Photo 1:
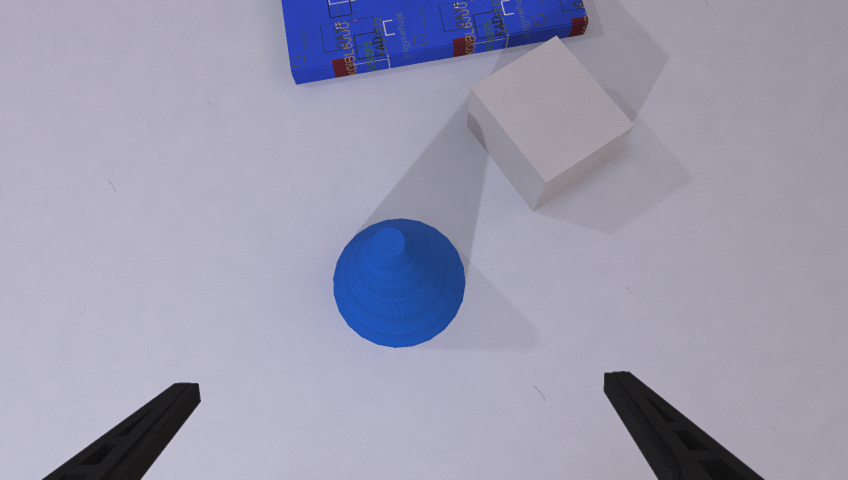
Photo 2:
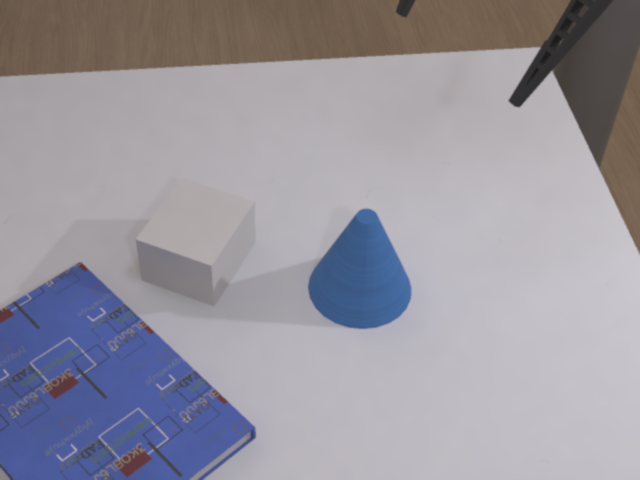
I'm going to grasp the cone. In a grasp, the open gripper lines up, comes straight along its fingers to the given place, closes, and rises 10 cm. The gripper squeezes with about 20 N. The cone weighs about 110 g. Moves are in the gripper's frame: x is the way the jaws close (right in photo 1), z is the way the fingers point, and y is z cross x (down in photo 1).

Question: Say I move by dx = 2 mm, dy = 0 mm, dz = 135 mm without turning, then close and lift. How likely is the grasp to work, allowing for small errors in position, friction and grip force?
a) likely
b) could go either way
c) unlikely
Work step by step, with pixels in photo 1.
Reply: Open fingertips: [313, 257] and [524, 251]
Their height above the table: 46 mm
Way in: clear.
The fingers overlap it by 24 mm from their tips.
Width at the pads: 34 mm
Once gripped, the pads press on it about 20° from head-on.
Weight: about 110 g
Center of mass: [396, 271]
The pads can hold that.
Answer: a

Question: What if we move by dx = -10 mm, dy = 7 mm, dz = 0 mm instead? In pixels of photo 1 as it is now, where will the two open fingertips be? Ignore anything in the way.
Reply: [165, 418] and [563, 408]

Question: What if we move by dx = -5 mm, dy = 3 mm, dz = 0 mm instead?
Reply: [183, 402] and [583, 392]

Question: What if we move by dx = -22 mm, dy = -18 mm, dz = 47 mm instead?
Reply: [181, 271] and [492, 262]
